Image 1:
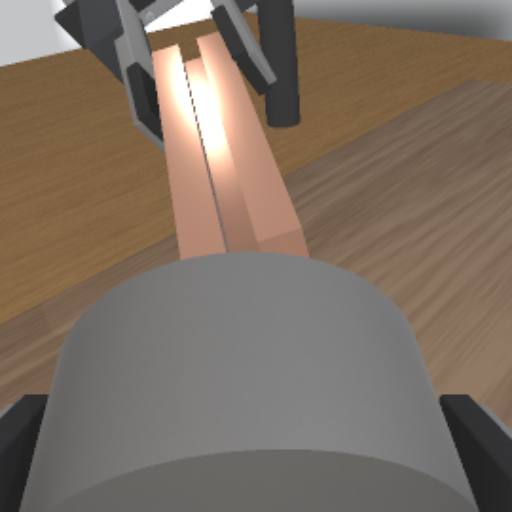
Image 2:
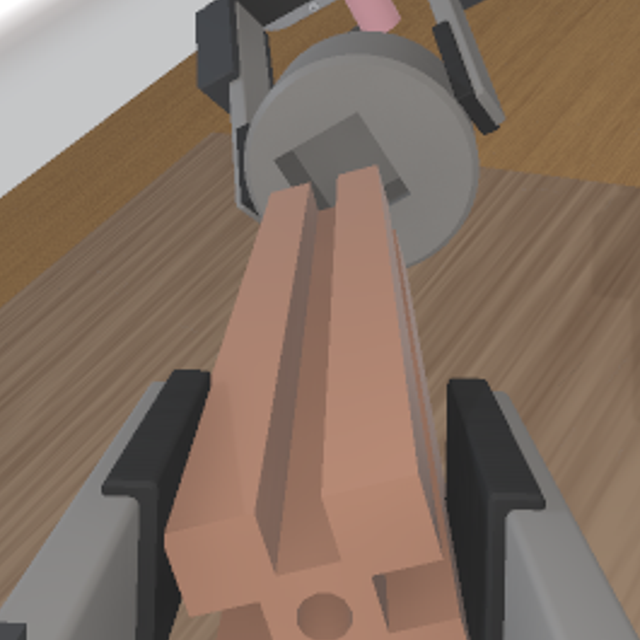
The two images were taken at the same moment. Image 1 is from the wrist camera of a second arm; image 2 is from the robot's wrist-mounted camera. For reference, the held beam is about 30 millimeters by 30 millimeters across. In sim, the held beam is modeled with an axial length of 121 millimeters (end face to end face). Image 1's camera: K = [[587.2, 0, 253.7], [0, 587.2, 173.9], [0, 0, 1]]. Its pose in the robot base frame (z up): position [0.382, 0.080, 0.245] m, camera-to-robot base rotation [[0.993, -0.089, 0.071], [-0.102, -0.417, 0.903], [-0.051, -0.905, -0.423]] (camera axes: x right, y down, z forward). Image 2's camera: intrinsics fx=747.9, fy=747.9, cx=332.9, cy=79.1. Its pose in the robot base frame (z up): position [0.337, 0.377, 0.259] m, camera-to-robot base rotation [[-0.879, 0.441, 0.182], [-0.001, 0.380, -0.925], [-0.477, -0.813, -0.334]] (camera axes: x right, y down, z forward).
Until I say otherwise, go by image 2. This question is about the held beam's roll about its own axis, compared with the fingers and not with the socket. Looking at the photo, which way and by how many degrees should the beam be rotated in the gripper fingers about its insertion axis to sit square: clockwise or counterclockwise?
clockwise, 17°
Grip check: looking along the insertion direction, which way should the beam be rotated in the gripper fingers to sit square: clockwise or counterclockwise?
Clockwise
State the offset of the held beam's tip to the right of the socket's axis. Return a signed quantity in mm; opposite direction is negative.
3
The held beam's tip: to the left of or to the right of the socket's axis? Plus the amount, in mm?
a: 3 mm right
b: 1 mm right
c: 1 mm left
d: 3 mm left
a
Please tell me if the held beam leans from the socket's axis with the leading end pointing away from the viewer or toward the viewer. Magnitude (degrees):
away, 7°
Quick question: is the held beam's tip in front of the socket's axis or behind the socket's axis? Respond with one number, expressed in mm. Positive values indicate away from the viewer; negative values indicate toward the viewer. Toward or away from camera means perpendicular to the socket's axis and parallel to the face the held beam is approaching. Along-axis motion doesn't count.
3
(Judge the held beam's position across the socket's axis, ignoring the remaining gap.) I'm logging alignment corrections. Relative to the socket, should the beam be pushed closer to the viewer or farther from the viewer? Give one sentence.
It should be pushed closer to the viewer.
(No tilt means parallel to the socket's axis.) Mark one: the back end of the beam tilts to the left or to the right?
right
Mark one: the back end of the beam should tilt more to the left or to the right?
left
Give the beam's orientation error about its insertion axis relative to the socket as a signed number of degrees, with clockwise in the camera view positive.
17°
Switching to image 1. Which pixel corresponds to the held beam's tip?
(256, 287)
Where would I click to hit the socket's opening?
(266, 371)
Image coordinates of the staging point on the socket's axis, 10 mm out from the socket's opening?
(262, 334)
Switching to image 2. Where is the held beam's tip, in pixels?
(338, 229)
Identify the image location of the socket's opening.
(341, 177)
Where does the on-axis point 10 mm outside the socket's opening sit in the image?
(338, 190)
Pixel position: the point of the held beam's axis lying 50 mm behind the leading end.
(335, 317)
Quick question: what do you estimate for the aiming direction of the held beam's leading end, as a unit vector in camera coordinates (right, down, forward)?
[0.02, -0.17, 0.99]
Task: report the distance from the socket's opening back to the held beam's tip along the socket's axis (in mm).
29 mm
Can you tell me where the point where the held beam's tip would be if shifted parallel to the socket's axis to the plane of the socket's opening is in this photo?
(348, 188)
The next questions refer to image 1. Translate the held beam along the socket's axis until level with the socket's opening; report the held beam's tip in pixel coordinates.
(265, 384)
